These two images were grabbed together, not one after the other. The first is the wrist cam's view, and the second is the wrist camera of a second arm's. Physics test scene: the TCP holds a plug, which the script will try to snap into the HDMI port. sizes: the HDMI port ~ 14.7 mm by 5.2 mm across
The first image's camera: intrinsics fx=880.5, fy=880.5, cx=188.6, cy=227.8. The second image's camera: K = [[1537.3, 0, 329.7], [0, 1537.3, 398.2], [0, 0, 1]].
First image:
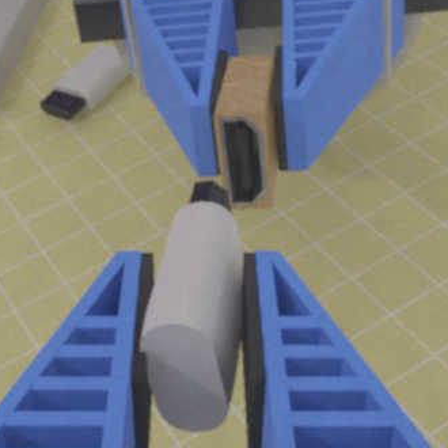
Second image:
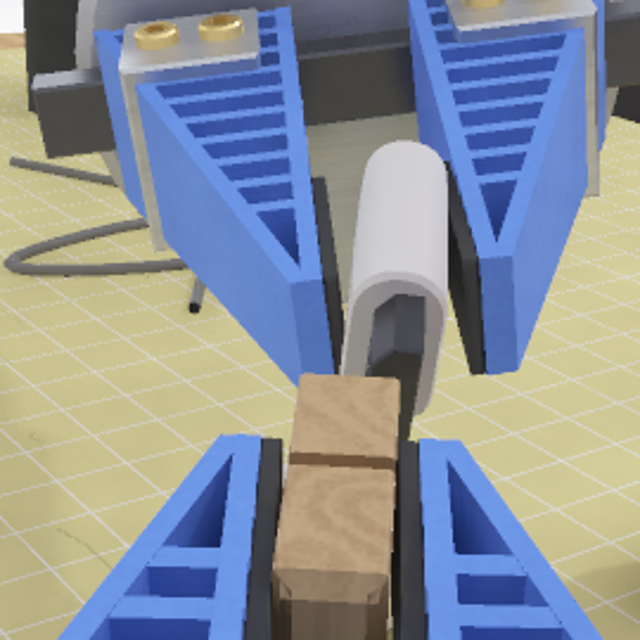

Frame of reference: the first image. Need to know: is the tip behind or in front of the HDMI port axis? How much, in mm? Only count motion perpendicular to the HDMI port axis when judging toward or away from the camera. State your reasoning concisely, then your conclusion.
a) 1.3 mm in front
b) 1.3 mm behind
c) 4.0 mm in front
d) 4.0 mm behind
The first image: tip at (218, 219), HDMI port at (244, 162)
The second image: tip at (388, 412), HDMI port at (347, 462)
Let g be the gap along the axis, d the offset away from the first image's camera, and s the offset to the right in the first image
s ≈ -2.1 mm
In the first image it looks 9.1 mm out along the axis: 0.49 g + 0.87 d + 0.01 s = 9.1
In the second image it looks 4.8 mm out along the axis: 0.63 g - 0.74 d - 0.24 s = 4.8
Solving: g = 11.5 mm, d = 4.0 mm
Answer: d
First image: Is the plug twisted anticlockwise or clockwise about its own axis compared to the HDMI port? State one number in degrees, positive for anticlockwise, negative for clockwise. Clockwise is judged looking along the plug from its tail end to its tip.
5
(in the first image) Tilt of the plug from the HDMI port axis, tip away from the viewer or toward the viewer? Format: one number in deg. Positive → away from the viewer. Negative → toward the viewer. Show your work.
If it were straight, the plug would be seen about 34° from end-on
It's seen about 33° from end-on
Its tail end leans 34 - 33 = 1° toward the viewer, so its tip points away from the viewer
Answer: 1
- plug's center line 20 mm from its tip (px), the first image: (201, 299)
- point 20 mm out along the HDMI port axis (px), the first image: (231, 232)
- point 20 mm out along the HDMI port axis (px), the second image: (359, 327)
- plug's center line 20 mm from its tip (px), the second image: (395, 290)
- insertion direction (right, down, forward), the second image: [-0.07, 0.59, -0.80]
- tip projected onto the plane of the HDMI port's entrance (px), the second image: (383, 494)
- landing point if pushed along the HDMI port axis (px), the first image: (227, 181)
